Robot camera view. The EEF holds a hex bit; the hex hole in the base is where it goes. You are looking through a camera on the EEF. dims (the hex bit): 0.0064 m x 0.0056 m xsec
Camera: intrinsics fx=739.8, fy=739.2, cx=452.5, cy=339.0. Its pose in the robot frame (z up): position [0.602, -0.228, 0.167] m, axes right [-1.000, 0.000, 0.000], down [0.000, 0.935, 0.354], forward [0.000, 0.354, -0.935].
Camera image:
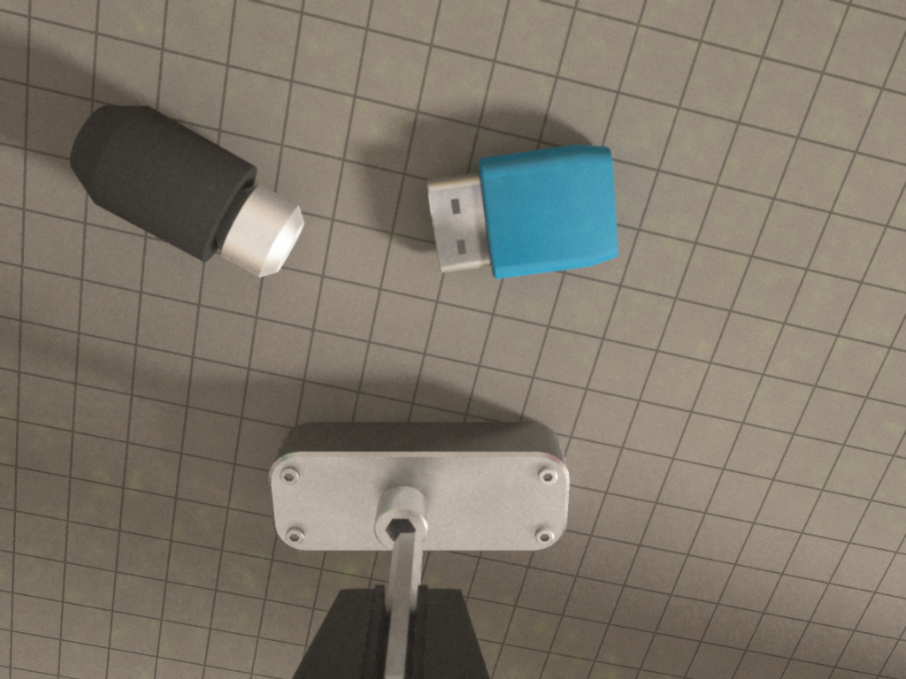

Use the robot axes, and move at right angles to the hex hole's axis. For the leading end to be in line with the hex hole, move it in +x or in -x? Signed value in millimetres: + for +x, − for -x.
+2.1

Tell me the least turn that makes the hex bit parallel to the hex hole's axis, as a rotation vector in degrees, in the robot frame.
[0, 0, 0]

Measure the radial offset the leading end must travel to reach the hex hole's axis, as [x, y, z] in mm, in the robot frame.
[2.1, 1.1, 0.0]

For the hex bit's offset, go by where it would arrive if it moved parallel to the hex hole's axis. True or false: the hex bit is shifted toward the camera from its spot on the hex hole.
True

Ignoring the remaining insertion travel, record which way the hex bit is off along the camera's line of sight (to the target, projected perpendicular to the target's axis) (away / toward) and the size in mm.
Toward, 1.3 mm

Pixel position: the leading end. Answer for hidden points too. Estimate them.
[408, 542]

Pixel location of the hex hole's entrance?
[400, 530]

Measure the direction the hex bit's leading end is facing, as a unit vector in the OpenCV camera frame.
[0.00, -0.35, 0.94]

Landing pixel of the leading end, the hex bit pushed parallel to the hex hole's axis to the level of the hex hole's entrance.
[409, 525]

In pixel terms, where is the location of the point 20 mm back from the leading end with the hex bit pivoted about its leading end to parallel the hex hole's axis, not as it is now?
[402, 606]

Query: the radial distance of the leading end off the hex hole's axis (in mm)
2.4
